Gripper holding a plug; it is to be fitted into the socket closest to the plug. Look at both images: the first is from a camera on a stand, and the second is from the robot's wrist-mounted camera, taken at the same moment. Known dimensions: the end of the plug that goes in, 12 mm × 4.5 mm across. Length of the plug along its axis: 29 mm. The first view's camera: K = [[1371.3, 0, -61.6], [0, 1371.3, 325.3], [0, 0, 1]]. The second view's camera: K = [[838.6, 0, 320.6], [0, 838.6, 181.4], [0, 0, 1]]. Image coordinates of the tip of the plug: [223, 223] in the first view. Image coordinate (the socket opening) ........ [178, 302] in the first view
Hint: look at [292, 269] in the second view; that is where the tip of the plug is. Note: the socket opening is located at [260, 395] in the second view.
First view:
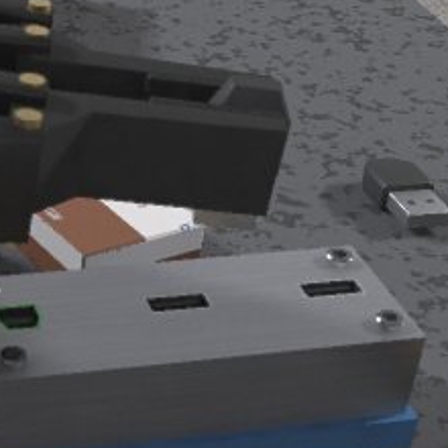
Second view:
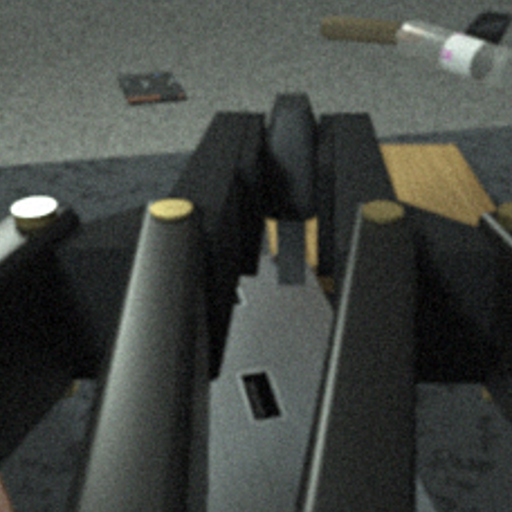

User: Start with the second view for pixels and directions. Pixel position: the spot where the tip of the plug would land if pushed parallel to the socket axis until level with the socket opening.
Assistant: [289, 374]

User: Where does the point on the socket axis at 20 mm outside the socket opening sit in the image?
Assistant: [261, 299]

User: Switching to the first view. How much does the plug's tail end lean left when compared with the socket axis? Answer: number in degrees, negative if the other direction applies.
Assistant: -4

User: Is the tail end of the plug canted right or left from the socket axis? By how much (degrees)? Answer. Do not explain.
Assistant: right, 4°

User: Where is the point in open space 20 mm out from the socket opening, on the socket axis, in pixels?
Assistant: [190, 218]

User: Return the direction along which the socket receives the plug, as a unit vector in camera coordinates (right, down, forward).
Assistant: [-0.02, 0.82, 0.58]

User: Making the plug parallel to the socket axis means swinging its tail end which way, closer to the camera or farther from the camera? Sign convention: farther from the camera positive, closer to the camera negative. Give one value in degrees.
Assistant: -2

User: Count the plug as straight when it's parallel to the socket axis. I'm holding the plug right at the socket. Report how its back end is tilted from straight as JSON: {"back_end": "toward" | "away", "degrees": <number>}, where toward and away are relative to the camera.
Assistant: {"back_end": "away", "degrees": 2}

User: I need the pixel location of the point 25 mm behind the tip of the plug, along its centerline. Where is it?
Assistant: [251, 103]

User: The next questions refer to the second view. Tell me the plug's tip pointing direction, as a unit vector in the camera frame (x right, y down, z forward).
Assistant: [-0.01, 0.92, 0.38]

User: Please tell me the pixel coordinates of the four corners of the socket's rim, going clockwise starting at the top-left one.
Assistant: [239, 374], [266, 370], [283, 417], [254, 422]

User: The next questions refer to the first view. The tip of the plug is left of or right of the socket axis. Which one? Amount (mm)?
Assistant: right, 6 mm

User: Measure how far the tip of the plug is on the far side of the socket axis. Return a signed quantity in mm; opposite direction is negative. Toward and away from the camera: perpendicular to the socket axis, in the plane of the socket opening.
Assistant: -4

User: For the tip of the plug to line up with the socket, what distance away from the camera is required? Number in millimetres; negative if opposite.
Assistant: 4

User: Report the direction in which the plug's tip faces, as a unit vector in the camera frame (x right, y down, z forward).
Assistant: [-0.09, 0.83, 0.55]

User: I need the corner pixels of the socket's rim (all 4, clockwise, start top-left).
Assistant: [145, 298], [202, 293], [210, 306], [152, 312]

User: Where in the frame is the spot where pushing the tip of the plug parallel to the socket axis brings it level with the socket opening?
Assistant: [207, 318]

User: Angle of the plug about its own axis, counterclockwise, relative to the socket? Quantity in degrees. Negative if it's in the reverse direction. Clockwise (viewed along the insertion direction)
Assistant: -17

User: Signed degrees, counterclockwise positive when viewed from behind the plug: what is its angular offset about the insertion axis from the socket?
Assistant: -17

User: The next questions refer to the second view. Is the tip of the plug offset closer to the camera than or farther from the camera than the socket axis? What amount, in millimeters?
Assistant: farther, 6 mm

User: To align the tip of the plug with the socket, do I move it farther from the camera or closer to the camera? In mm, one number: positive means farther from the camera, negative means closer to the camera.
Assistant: -6
